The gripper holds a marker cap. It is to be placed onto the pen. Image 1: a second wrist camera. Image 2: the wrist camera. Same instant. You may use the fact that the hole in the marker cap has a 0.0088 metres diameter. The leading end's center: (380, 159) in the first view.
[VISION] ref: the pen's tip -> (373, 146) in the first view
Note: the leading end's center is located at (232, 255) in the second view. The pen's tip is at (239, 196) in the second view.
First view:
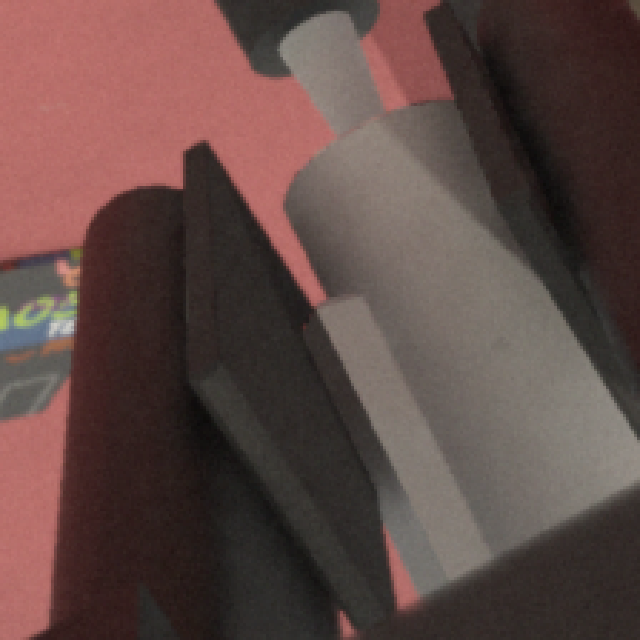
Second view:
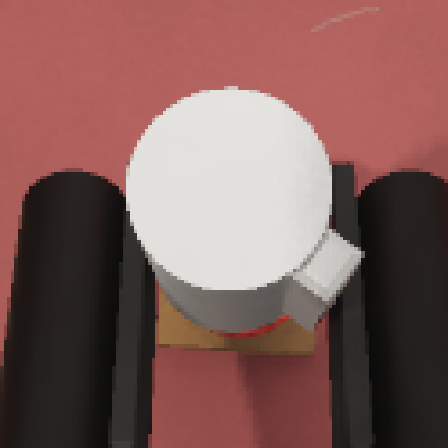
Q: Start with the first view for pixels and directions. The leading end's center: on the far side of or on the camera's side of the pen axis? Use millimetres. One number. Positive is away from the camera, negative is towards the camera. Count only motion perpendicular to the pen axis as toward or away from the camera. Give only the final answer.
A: -4.5
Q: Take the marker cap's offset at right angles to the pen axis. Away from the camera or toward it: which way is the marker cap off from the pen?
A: toward
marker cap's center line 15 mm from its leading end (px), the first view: (522, 430)
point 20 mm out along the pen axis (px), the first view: (556, 496)
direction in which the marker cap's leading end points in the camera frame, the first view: [-0.39, -0.78, 0.49]
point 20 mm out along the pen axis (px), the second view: (239, 152)
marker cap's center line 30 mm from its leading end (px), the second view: (230, 197)
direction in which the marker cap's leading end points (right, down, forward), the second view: [0.00, 0.14, 0.99]
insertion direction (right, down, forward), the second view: [0.00, 0.14, 0.99]
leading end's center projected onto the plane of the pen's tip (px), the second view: (232, 259)
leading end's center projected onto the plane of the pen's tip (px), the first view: (357, 114)
